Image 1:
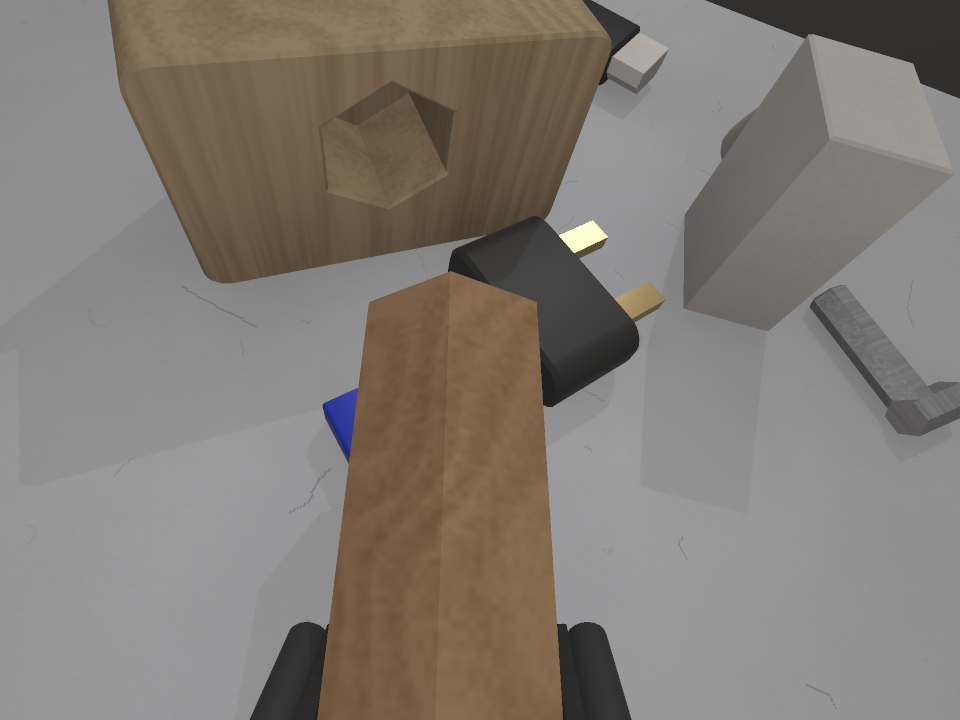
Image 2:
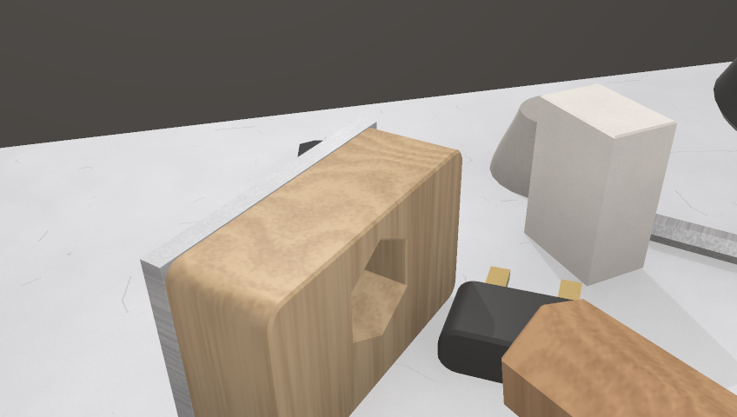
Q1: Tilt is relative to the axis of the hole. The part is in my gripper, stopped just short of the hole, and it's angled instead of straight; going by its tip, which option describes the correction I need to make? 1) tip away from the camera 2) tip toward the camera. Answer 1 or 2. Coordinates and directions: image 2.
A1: 2
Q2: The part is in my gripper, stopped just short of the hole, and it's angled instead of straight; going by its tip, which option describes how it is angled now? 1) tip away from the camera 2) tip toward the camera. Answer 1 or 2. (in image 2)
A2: 1
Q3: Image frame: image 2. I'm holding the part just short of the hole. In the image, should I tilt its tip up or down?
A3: Down
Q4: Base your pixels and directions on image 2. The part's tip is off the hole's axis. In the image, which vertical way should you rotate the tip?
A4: Down
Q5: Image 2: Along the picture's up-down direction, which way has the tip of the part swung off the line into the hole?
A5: Upward
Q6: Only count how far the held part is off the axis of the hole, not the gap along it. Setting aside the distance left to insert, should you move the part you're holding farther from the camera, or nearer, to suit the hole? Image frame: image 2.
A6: Farther
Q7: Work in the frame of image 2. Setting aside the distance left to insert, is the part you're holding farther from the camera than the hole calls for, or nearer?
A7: Nearer
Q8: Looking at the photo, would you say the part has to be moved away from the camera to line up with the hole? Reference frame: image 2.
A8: Yes
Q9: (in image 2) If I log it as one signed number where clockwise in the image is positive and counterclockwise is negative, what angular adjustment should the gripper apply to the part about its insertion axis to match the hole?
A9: 9°
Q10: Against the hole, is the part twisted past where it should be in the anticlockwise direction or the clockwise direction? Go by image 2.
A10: anticlockwise
